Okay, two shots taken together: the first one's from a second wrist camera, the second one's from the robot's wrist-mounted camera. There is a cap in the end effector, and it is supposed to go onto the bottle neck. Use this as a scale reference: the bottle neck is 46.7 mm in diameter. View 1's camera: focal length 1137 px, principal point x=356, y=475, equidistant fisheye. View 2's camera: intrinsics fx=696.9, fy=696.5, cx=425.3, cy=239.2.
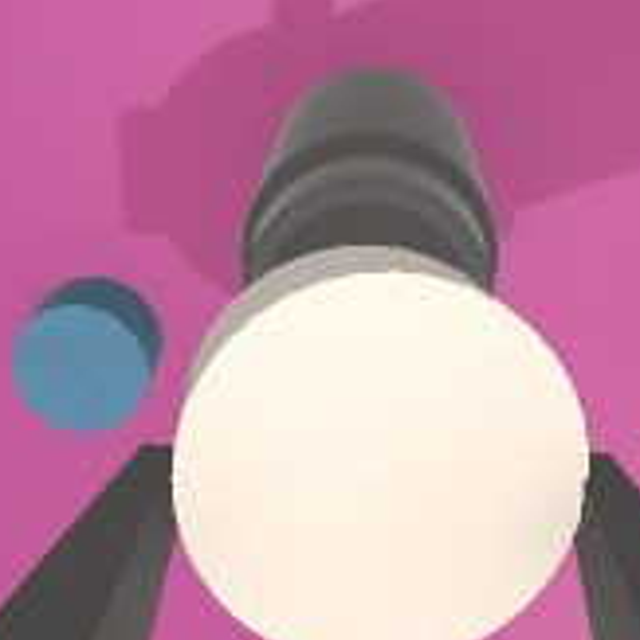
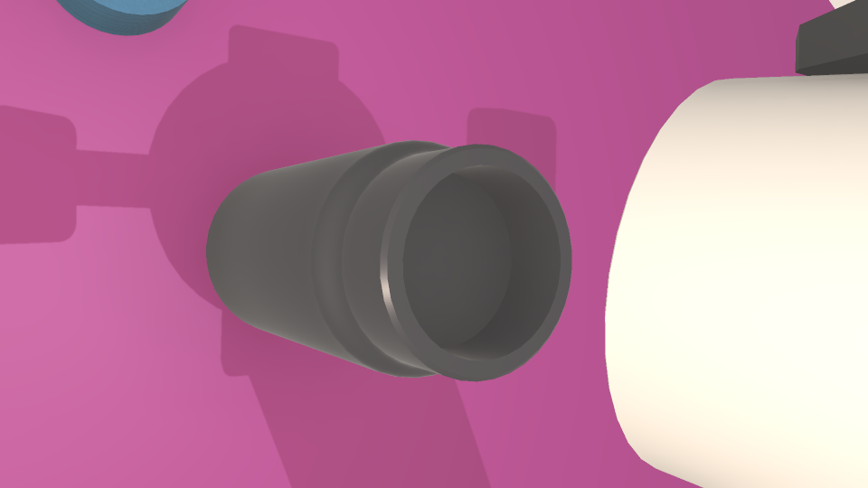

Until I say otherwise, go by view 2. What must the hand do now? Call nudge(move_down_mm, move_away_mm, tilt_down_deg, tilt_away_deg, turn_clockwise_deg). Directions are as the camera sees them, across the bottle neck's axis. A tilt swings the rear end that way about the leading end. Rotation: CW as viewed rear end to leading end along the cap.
nudge(-0.3, 0.0, -6, -11, 0)
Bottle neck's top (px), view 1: x=367, y=300
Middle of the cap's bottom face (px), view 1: x=363, y=423
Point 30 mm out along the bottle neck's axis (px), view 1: x=364, y=365
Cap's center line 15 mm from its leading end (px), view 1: x=374, y=454
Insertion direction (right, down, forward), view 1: [0.03, -0.50, 0.87]
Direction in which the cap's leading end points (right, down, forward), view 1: [-0.10, -0.32, 0.94]
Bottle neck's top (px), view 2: x=487, y=262
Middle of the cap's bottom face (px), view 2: x=714, y=278
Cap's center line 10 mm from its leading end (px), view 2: x=793, y=292
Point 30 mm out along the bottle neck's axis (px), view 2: x=601, y=269
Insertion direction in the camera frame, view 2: [-0.53, -0.01, 0.85]
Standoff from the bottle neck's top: 50.6 mm
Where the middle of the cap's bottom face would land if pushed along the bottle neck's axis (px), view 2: x=487, y=264
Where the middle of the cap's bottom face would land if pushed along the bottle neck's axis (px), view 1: x=368, y=300

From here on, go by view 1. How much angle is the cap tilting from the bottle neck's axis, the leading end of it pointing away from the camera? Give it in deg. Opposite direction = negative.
+11
